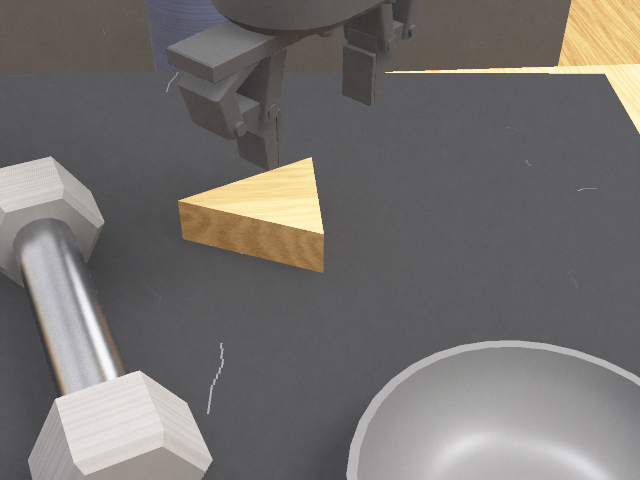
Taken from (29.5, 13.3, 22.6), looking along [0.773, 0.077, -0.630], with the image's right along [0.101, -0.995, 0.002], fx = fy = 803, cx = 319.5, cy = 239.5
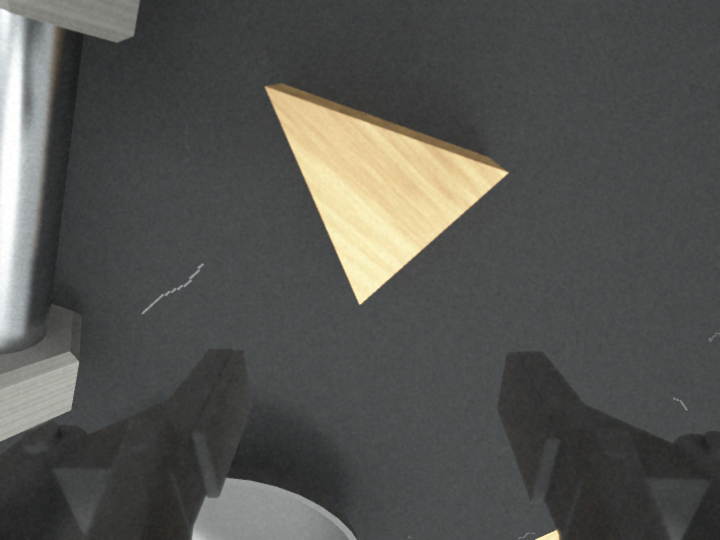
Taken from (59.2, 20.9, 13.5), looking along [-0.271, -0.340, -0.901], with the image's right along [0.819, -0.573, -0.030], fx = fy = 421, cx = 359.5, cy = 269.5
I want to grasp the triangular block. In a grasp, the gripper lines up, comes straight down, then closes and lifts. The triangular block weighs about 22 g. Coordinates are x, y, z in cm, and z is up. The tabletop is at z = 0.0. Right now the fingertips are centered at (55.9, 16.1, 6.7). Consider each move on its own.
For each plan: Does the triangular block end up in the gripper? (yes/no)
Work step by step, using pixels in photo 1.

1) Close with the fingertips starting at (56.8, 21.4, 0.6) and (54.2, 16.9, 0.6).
Open fingertips: (198, 228) and (291, 273)
Their height above the table: 0.6 cm
Way in: a finger hits the triangular block at (190, 203).
Answer: no

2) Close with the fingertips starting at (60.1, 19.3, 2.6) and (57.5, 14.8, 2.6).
Open fingertips: (255, 150) and (349, 189)
Their height above the table: 2.6 cm
Way in: clear.
Between the pads: nothing. They close 0.5 cm short of it.
Answer: no
